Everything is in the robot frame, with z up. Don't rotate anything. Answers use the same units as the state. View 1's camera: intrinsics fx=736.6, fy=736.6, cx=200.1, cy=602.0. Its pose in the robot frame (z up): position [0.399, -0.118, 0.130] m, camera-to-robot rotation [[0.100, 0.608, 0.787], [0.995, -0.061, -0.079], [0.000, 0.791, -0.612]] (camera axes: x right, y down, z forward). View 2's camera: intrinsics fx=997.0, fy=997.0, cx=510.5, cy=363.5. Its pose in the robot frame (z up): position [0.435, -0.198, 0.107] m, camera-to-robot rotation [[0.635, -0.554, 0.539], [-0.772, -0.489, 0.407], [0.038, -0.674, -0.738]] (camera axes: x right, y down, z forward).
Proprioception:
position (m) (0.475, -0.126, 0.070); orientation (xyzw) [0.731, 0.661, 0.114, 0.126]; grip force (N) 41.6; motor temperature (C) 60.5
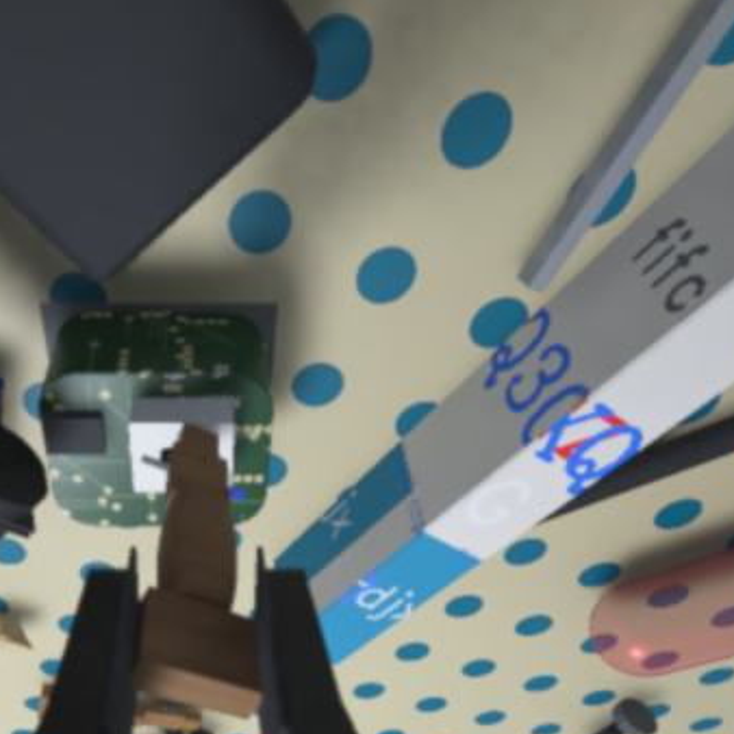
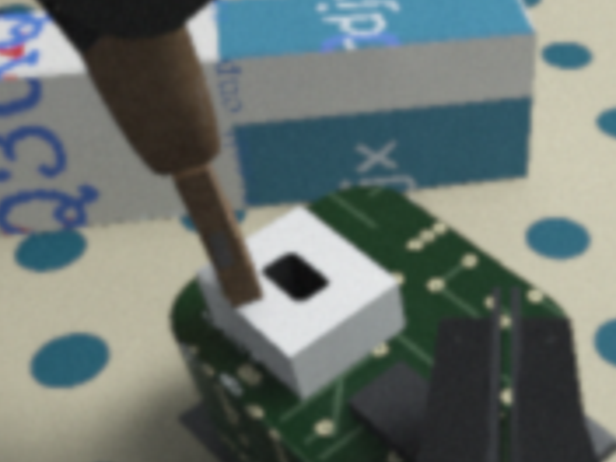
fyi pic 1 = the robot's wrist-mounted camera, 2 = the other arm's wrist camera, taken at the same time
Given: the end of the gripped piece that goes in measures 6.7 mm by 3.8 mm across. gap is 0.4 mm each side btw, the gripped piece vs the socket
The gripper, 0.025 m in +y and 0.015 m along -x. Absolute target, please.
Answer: (0.460, -0.101, 0.070)

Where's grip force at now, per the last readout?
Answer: 41.6 N

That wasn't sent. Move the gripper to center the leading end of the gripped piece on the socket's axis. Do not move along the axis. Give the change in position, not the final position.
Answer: (0.005, -0.003, 0.000)
